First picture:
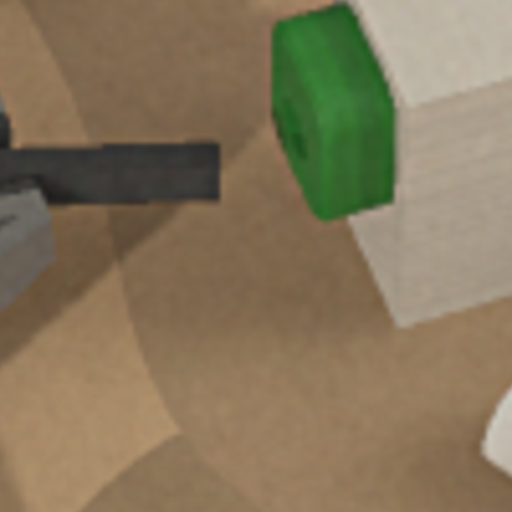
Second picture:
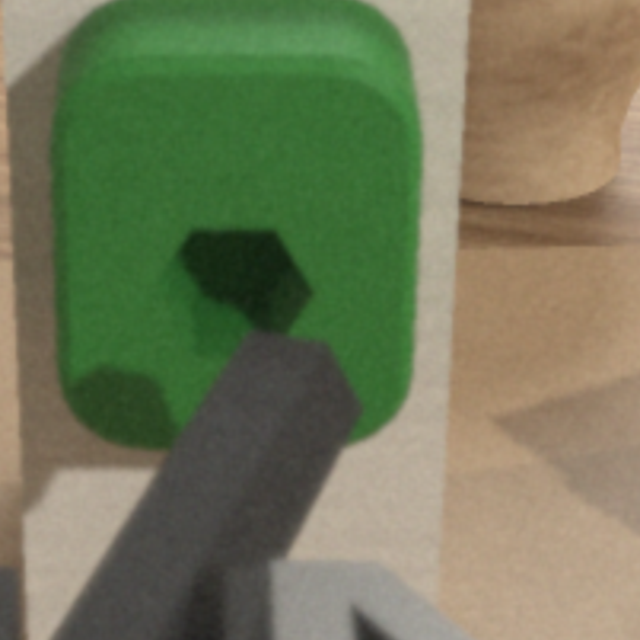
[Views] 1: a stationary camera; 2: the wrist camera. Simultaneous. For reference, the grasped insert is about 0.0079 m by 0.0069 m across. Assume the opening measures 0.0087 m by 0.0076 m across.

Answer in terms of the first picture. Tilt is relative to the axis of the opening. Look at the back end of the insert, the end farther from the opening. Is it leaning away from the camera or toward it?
Away

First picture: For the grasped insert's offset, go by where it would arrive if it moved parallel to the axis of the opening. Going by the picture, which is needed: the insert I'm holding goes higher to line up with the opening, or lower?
higher

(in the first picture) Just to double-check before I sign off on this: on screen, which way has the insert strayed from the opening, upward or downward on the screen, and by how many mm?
Downward, 2.3 mm

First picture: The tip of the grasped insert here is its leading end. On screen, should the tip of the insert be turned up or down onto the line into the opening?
up

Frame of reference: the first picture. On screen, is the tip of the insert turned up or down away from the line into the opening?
down

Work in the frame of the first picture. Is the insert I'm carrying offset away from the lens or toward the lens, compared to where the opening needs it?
It's offset toward the lens.

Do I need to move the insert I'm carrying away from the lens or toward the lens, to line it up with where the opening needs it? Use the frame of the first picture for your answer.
I need to move it away from the lens.

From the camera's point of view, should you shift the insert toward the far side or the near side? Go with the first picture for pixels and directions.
The far side
